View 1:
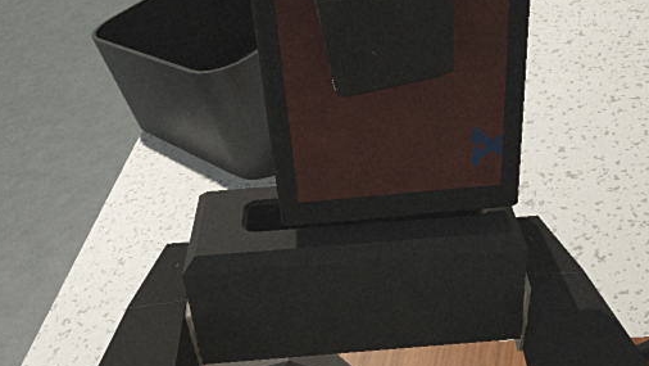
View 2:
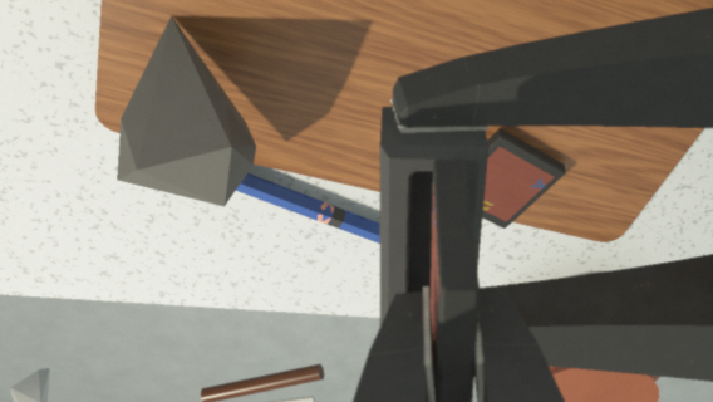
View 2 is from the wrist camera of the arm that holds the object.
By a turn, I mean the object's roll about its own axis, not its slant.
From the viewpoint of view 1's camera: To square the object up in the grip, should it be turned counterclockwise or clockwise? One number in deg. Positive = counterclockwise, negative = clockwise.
4.5
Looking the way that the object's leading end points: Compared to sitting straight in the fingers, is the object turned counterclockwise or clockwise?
clockwise
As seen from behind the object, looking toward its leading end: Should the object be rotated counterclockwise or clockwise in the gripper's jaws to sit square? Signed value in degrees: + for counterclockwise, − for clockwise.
4.5
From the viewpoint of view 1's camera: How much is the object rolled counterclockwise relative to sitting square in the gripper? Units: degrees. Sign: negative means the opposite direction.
-4.5
